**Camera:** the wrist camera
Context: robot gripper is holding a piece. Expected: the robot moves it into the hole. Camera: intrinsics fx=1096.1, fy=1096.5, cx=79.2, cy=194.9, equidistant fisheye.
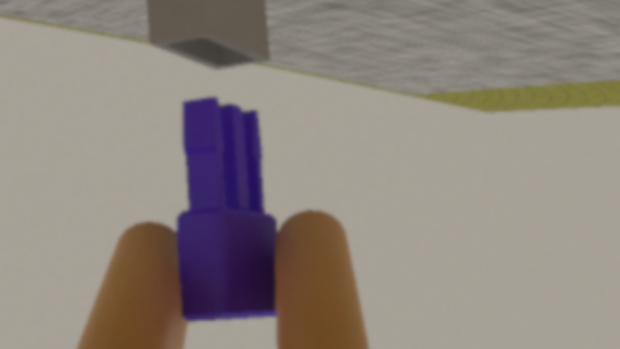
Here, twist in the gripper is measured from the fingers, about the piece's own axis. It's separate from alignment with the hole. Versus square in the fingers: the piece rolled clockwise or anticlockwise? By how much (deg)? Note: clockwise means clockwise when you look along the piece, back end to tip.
22.6° anticlockwise
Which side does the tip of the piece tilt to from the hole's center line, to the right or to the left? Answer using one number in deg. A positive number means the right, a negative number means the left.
-0.2
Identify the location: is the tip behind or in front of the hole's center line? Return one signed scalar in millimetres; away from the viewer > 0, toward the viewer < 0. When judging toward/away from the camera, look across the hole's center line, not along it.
2
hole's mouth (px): (212, 52)
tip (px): (221, 106)
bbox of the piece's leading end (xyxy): [181, 96, 258, 115]
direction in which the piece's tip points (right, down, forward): [-0.05, -0.99, 0.12]
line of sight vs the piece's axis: 79.0°
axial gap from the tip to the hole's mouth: 9 mm
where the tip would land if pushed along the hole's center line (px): (217, 55)
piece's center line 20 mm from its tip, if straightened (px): (228, 226)
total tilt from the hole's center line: 0.3°
